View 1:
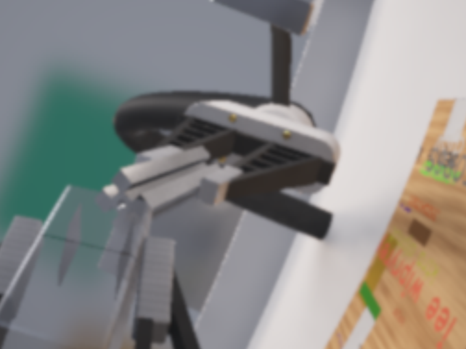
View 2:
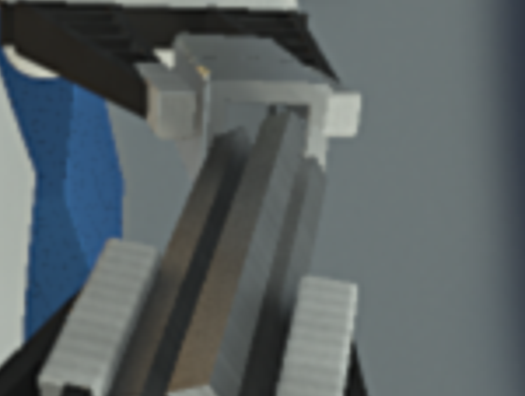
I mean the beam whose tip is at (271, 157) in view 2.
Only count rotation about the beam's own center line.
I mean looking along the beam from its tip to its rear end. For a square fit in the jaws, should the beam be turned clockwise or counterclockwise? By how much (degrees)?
counterclockwise, 31.4 deg
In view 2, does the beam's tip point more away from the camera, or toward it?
away
